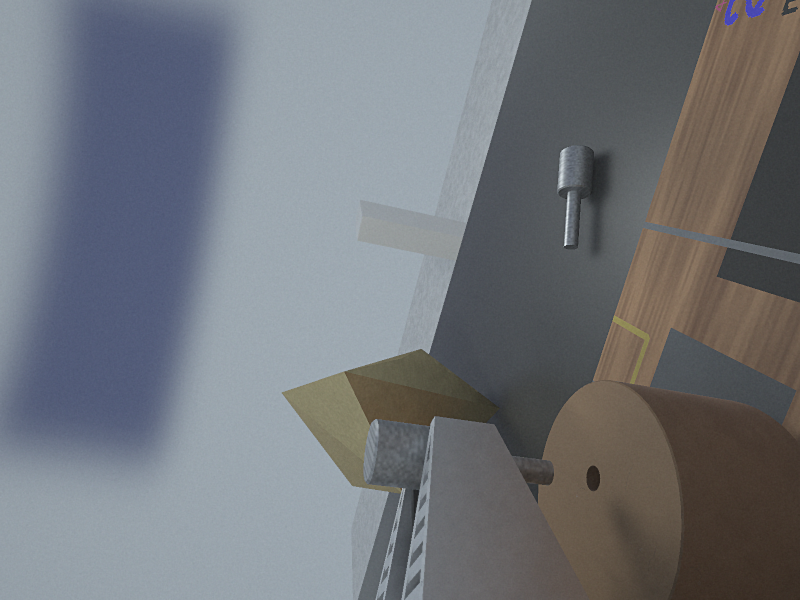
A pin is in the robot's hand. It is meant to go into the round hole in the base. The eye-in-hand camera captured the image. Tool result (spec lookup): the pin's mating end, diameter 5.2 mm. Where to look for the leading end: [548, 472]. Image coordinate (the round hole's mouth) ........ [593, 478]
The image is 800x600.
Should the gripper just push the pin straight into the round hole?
Yes. It's lined up and straight, so push it straight in.
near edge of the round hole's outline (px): [600, 479]
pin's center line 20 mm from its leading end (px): [461, 462]
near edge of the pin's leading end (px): [554, 473]
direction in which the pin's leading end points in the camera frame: [0.97, 0.17, 0.18]
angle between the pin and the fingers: 90°
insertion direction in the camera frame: [0.97, 0.18, 0.19]
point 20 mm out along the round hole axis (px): [509, 467]
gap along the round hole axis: 11.0 mm
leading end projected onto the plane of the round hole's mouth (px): [593, 478]
